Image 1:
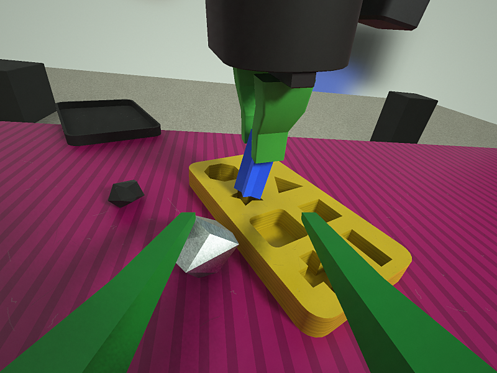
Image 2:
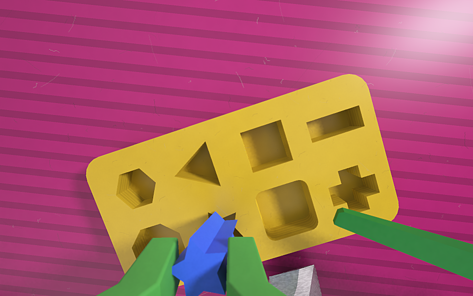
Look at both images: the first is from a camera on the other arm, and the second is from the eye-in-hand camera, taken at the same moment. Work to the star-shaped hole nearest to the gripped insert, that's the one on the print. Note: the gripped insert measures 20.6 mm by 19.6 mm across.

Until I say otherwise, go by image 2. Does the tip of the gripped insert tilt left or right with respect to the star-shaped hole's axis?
right
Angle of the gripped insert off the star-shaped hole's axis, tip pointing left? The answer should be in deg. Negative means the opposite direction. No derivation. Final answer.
-6
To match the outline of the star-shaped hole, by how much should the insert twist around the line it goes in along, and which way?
Anticlockwise, 18°.
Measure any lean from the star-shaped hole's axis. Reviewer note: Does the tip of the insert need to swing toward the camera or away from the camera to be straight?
The tip needs to swing 11° toward the camera.
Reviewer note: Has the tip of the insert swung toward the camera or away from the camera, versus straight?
The tip has swung 11° away from the camera.
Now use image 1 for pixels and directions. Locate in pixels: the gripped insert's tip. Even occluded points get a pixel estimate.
(248, 192)
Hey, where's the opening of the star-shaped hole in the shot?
(246, 195)
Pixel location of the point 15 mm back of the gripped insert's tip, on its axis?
(254, 173)
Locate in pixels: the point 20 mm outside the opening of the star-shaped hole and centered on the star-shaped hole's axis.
(249, 170)
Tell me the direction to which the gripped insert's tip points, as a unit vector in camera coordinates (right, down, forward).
[-0.28, 0.87, 0.40]
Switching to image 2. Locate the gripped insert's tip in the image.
(221, 231)
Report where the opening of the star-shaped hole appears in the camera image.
(222, 230)
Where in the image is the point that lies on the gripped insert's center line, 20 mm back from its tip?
(213, 245)
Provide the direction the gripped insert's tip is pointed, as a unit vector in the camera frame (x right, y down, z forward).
[0.09, 0.10, 0.99]
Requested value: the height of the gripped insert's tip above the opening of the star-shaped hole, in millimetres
2.5
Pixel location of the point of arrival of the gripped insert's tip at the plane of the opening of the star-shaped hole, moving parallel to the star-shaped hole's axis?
(221, 229)
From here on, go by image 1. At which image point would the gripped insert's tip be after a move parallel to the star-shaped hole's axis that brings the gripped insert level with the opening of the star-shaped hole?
(248, 194)
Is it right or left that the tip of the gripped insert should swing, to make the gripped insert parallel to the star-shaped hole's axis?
right
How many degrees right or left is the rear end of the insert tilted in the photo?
10° right.
